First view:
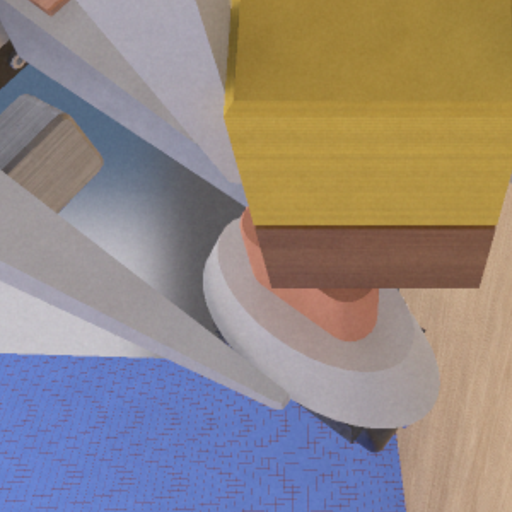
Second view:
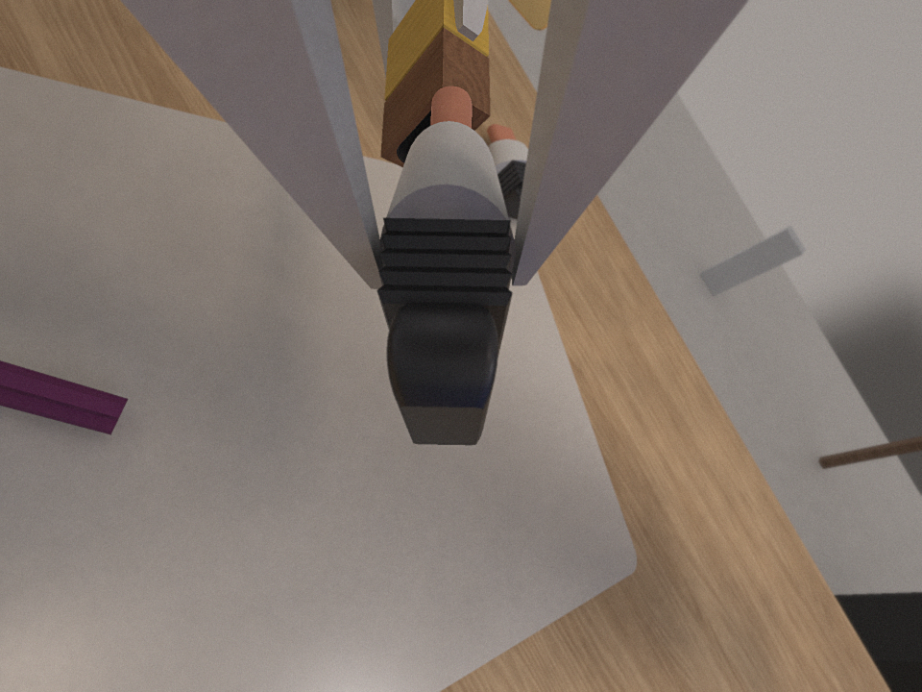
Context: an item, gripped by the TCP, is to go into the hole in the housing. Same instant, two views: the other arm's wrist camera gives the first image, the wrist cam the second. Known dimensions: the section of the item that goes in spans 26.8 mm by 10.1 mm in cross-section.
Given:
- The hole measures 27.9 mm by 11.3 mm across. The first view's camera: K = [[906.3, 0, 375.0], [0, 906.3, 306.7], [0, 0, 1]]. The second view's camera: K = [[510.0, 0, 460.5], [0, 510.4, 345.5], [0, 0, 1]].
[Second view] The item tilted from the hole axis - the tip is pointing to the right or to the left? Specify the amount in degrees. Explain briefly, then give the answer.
Tip at (452, 126)
50 mm back along its center line: (447, 292)
If it were straight, that would be at (450, 295)
The difference has a component of 3.2 px to the left
At about 4.3 px/mm, that's 3.2 / 4.3 = 0.7 mm
Its tail end leans asin(0.7 / 50) = 1° that way, so its tip points to the right
Answer: right, 1 deg

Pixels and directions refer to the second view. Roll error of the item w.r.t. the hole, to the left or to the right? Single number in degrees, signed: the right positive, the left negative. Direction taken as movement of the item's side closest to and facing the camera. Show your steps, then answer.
Across its tip, its midline runs from (434, 125) to (470, 126)
Matched to the hole, that would run from (437, 117) to (466, 134)
So it's rolled about 36° to the left
Answer: -36

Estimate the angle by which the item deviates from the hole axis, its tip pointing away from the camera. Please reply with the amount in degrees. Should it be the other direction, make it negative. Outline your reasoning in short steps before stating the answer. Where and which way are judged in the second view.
If it were straight, the item would be seen about 47° from end-on
It's seen about 45° from end-on
Its tail end leans 47 - 45 = 2° nearer to the camera, so its tip points further from the camera
Answer: 2

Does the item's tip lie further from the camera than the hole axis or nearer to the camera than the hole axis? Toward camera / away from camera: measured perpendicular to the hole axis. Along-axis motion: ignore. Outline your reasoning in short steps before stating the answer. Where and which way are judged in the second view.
The second view: tip at (452, 126), hole at (432, 137)
The first view: tip at (308, 247), hole at (375, 241)
Let g be the gap along the axis, d the offset away from the second view's camera, and s the offset to the right in the second view
s ≈ 5.3 mm
In the second view it looks -3.1 mm out along the axis: 0.74 g + 0.67 d - 0.02 s = -3.1
In the first view it looks -11.0 mm across the axis (right is positive): 0.83 d - 0.56 s = -11.0
Solving: g = 4.7 mm, d = -9.7 mm
Answer: nearer
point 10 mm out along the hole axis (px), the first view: (375, 266)
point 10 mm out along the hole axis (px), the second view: (431, 166)
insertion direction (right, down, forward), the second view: [0.00, -0.94, 0.34]
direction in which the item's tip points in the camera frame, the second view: [0.02, -0.93, 0.37]
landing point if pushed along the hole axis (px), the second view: (452, 112)
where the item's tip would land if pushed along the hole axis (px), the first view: (306, 235)
